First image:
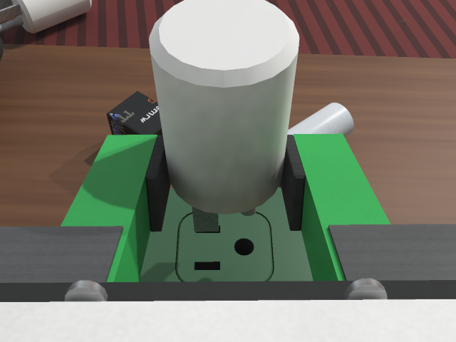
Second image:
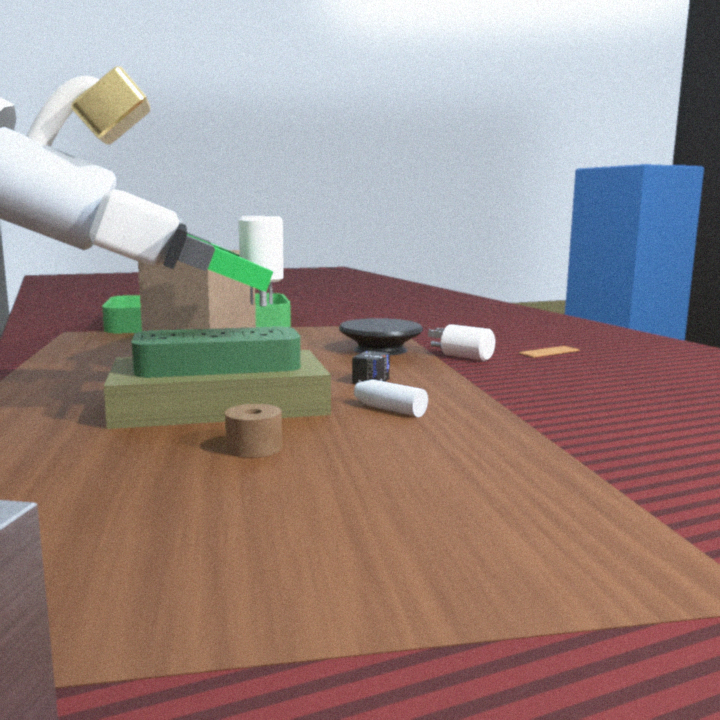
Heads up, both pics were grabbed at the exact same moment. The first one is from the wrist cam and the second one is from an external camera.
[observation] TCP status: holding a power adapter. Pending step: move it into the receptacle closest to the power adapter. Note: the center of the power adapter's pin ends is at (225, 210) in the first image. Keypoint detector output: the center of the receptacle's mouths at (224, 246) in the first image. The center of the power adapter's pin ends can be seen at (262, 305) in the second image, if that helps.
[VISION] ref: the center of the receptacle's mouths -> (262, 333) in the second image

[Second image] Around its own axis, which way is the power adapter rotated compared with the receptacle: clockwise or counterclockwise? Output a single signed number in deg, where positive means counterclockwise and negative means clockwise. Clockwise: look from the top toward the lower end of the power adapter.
0
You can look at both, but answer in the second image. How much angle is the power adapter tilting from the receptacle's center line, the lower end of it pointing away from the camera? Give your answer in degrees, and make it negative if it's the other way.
0
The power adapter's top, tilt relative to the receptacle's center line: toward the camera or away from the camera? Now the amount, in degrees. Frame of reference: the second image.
0°
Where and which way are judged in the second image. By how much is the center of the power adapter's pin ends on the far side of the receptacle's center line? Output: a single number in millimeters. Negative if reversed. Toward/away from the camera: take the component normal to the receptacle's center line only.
-0.5
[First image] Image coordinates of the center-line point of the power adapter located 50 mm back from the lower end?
(224, 60)
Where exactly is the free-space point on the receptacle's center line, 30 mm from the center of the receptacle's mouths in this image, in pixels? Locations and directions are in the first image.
(224, 185)
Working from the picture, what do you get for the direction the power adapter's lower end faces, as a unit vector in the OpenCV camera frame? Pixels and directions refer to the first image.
[0.00, 0.64, 0.77]
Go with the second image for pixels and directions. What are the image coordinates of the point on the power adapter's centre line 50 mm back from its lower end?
(260, 228)
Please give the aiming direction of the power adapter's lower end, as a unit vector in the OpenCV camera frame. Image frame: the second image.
[-0.01, 0.98, 0.21]
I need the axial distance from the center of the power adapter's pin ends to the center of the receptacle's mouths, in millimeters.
19.1 mm
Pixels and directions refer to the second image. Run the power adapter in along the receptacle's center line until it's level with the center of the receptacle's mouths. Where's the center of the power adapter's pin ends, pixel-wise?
(262, 333)
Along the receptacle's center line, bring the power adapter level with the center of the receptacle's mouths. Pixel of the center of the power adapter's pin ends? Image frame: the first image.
(226, 246)
